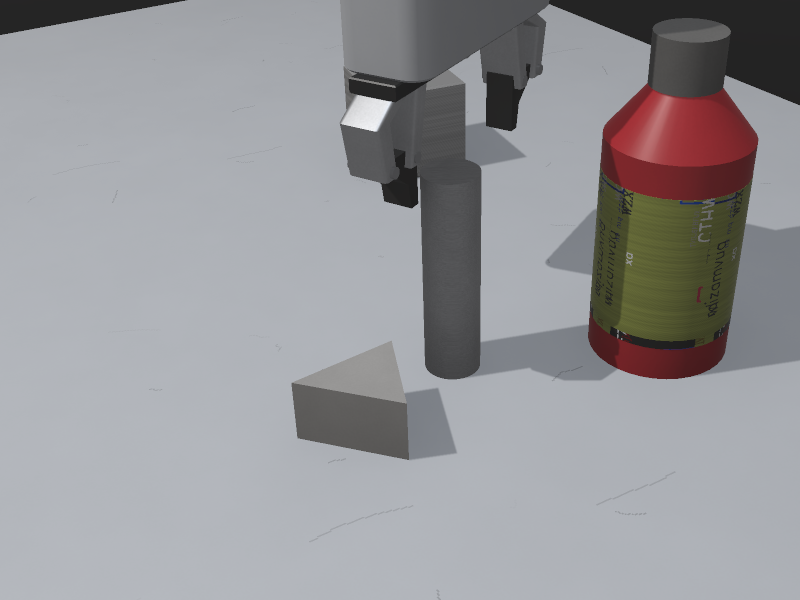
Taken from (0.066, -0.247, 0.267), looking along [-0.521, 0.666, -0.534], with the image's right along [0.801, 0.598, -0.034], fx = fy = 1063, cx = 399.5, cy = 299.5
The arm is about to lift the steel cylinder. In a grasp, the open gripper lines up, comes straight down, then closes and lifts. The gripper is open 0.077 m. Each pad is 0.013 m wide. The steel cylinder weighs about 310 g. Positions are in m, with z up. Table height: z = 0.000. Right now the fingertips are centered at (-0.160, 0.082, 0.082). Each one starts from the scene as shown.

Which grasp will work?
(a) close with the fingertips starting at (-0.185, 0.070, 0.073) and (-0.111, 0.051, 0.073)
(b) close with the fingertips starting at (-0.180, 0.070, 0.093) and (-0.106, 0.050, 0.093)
(a)
